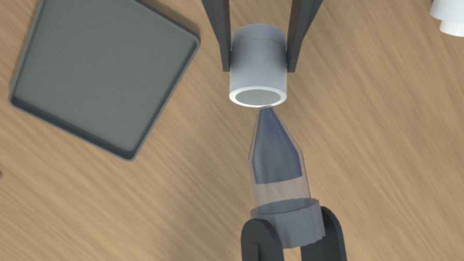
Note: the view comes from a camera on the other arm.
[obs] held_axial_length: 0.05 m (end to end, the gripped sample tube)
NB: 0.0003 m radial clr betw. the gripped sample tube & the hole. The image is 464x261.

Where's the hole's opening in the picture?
(257, 97)

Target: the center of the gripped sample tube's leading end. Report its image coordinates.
(265, 106)

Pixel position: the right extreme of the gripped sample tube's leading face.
(272, 105)

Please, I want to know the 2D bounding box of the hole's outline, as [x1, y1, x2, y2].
[235, 89, 280, 105]

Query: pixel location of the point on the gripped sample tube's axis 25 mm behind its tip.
(277, 171)

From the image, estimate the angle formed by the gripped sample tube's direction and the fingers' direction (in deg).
5

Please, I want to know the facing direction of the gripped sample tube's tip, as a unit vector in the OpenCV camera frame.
[-0.18, -0.98, 0.03]

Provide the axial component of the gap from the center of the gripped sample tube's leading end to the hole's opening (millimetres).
15.8

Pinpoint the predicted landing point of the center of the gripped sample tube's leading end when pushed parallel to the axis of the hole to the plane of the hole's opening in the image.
(265, 68)

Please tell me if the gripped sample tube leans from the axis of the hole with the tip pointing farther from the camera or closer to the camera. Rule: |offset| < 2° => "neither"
Closer

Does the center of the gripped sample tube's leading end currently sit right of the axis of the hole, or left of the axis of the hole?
Right

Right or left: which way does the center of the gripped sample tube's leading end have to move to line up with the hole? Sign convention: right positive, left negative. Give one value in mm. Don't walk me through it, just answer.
-3.1

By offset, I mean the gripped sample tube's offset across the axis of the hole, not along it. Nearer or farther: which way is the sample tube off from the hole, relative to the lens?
Nearer

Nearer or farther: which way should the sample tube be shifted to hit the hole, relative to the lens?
Farther

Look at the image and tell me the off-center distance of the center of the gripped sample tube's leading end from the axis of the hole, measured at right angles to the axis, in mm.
33.1

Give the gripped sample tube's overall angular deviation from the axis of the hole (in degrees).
19
